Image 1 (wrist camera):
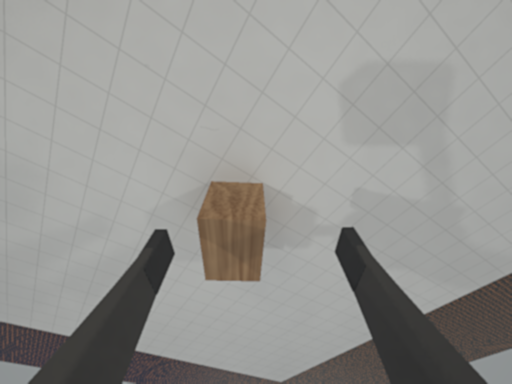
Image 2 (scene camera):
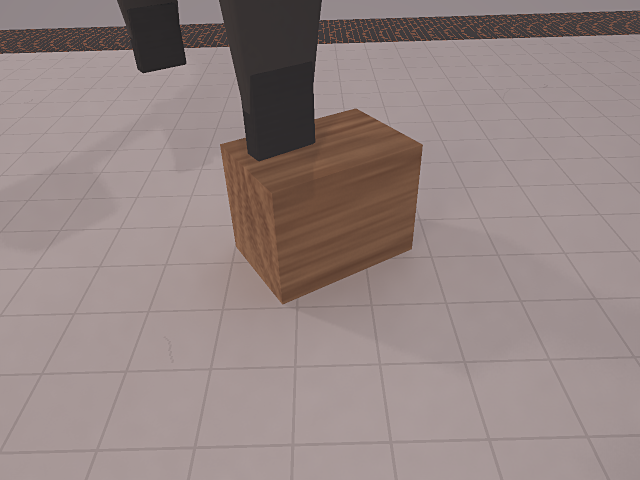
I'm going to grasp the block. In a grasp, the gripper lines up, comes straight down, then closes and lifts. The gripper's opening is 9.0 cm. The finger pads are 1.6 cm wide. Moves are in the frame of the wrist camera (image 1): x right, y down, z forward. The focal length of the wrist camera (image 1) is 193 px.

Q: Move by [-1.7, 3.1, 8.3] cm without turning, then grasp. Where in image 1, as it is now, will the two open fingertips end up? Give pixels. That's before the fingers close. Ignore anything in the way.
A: [191, 251] and [284, 250]

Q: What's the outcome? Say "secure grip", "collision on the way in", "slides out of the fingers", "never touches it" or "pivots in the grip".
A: secure grip

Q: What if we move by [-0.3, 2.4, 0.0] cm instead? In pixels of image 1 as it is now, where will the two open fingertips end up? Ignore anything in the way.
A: [166, 285] and [331, 283]

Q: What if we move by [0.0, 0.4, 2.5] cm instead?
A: [188, 237] and [321, 235]

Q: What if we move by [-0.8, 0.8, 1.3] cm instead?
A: [167, 249] and [315, 247]

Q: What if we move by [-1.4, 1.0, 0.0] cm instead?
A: [146, 260] and [312, 258]

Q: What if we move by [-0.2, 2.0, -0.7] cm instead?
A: [162, 285] and [339, 283]

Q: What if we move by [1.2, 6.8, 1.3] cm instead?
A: [200, 347] and [347, 345]

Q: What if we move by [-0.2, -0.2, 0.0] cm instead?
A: [168, 238] and [333, 236]
